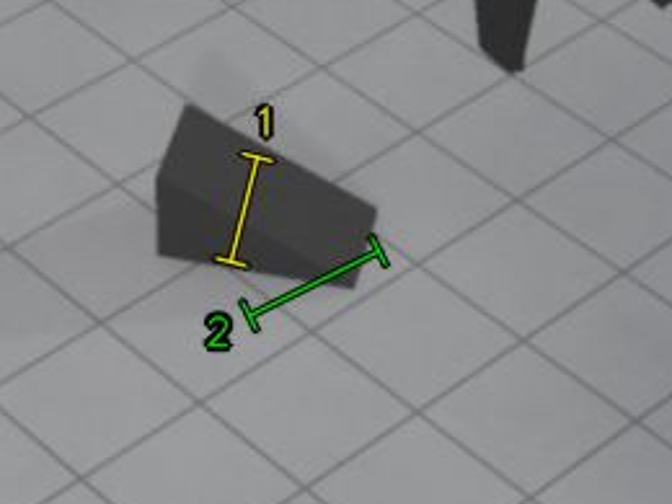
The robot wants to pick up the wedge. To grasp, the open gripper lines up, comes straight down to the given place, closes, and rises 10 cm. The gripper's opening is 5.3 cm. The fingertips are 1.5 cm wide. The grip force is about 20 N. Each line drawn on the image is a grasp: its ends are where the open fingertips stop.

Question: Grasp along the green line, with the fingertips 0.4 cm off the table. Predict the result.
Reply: It slips out of the fingers as they lift.
